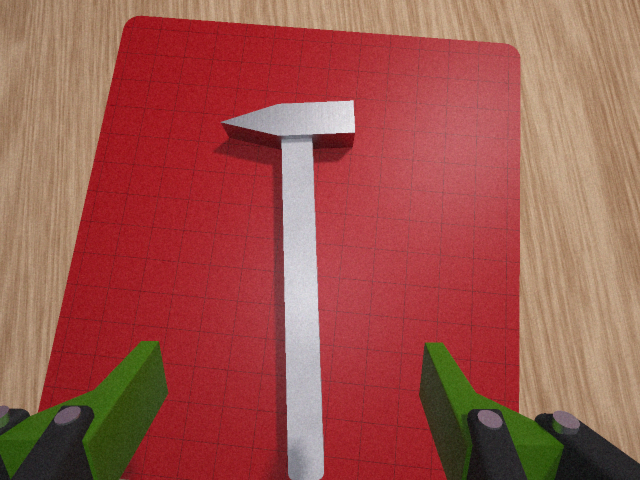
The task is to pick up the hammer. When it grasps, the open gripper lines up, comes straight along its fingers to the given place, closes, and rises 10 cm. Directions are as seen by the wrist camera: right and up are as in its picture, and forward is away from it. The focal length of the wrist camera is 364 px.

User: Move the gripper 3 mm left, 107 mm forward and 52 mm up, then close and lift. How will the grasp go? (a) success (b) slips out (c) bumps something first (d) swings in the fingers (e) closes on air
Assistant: a
